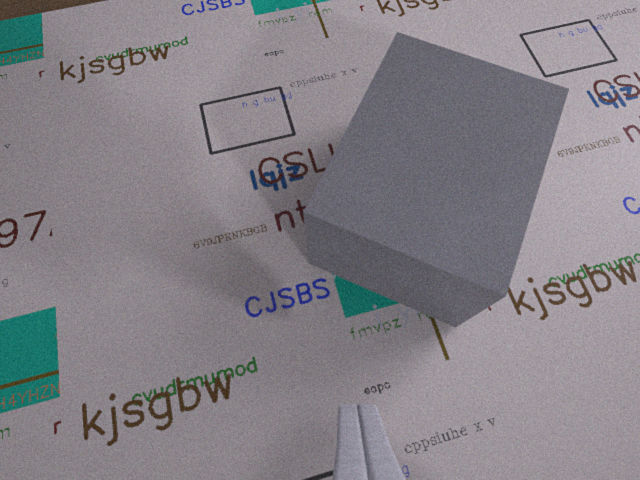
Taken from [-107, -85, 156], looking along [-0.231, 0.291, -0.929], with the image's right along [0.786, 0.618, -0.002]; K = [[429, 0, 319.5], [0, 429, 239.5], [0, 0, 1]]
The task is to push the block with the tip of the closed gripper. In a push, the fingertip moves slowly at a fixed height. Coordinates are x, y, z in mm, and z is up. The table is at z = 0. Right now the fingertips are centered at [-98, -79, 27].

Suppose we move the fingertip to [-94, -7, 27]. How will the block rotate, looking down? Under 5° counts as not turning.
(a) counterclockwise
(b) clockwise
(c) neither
a
